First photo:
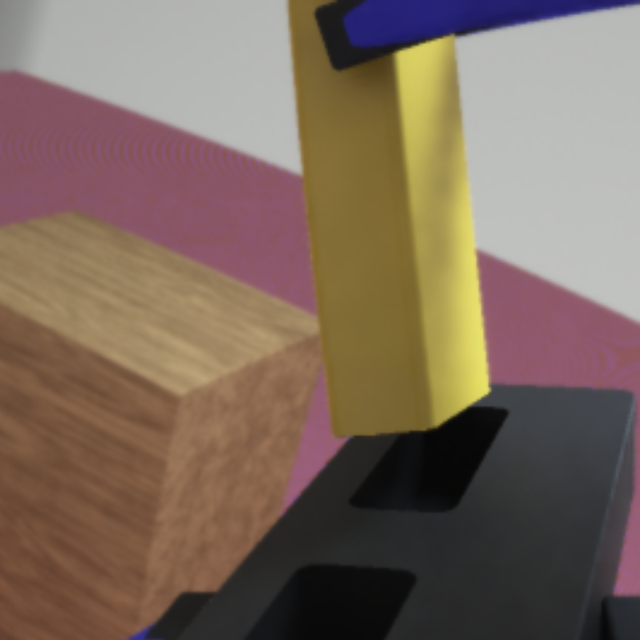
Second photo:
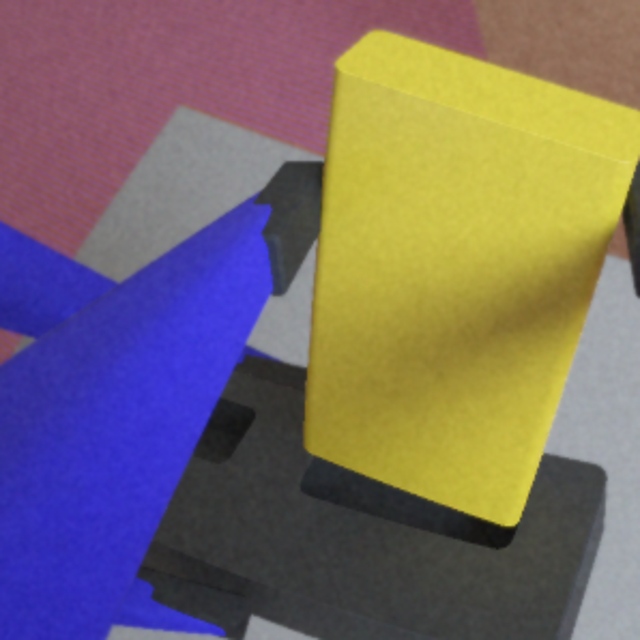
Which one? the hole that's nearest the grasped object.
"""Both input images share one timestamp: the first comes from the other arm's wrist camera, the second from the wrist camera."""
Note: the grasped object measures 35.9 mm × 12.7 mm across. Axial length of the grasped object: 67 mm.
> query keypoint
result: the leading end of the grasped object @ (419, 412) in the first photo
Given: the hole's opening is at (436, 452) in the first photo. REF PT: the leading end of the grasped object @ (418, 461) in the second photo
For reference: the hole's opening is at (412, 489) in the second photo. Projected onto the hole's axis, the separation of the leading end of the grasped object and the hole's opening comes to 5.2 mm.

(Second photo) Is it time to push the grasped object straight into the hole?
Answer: Not yet. Swing the grasped object's back end 13.2° left, pivoting on its tip. Move the grasped object 2 mm left and 2 mm toward the camera. Then guide it straight in.
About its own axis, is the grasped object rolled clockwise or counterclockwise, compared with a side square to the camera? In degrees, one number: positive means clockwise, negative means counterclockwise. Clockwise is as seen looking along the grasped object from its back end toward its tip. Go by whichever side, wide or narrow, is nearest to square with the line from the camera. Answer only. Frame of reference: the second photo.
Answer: 11.6
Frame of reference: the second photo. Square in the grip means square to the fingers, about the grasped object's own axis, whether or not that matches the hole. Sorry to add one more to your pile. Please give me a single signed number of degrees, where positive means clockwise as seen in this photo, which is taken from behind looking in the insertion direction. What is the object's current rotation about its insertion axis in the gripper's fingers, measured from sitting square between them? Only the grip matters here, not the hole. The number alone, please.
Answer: 13.9
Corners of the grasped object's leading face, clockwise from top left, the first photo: (327, 439), (408, 398), (492, 391), (432, 430)
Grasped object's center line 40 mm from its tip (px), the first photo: (387, 110)
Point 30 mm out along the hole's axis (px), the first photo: (425, 226)
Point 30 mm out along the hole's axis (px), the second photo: (387, 367)
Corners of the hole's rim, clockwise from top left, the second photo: (328, 431), (533, 484), (508, 552), (294, 491)
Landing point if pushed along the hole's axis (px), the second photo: (422, 480)
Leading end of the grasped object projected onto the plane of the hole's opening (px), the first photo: (421, 448)
